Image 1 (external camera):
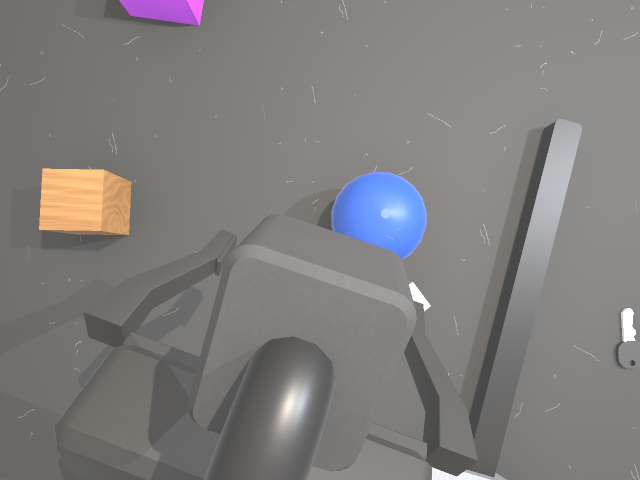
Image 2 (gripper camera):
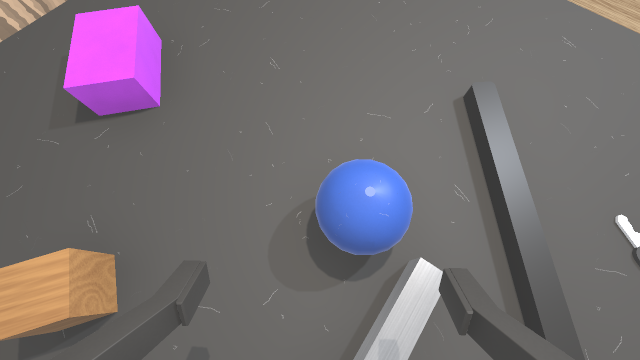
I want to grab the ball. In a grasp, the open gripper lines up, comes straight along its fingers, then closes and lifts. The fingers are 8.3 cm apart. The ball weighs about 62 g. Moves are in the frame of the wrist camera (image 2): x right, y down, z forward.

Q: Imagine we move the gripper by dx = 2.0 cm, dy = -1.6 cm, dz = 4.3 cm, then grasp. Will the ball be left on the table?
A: Yes.

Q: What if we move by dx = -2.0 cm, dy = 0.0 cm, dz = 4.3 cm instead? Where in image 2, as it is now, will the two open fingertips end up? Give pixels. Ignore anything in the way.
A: (202, 244) and (364, 249)

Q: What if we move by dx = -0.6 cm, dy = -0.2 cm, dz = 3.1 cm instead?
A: (222, 246) and (400, 251)
